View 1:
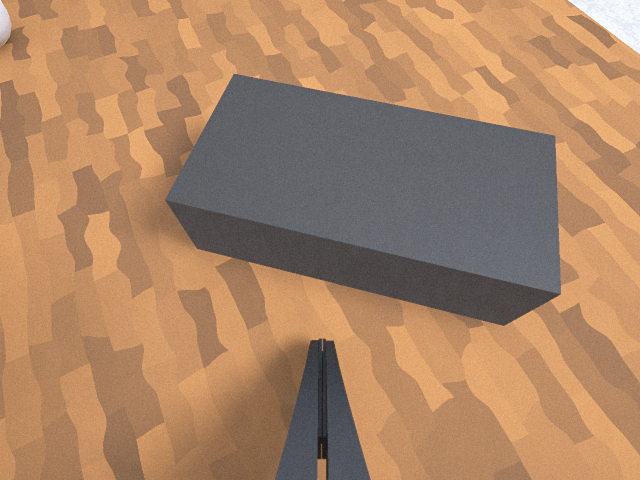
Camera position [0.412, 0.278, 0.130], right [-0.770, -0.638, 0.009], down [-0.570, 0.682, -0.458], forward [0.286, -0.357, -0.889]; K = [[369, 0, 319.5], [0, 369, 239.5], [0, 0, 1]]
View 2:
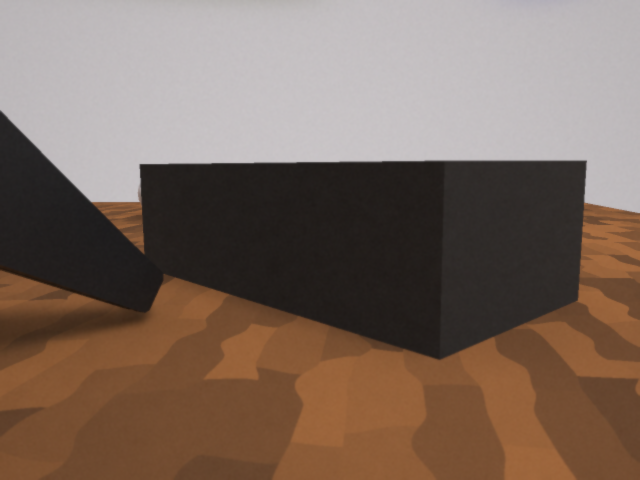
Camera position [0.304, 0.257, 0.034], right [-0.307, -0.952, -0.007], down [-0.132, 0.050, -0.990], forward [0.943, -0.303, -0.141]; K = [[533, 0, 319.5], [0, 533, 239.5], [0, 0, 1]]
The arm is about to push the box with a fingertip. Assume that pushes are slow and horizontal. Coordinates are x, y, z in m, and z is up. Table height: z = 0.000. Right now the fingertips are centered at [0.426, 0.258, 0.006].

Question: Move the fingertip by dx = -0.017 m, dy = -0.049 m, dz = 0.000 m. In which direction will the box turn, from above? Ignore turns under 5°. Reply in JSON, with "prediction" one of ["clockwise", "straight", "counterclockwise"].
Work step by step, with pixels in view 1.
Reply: The push goes from [321, 348] to [442, 272].
In view 1, it goes mostly right.
The center of mass is at [364, 195]. Projected to the push's height, it's at [361, 212].
The push's line passes below the center of mass.
Pushing right, below the center of mass, turns it counterclockwise.
Answer: {"prediction": "counterclockwise"}
